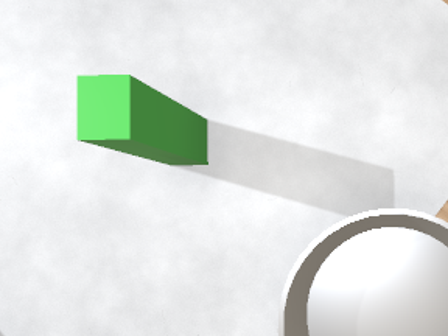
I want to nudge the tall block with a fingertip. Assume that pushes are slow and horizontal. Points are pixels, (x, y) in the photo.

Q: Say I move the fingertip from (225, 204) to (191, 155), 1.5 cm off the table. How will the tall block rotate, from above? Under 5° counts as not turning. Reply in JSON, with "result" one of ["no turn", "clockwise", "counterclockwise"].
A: {"result": "no turn"}
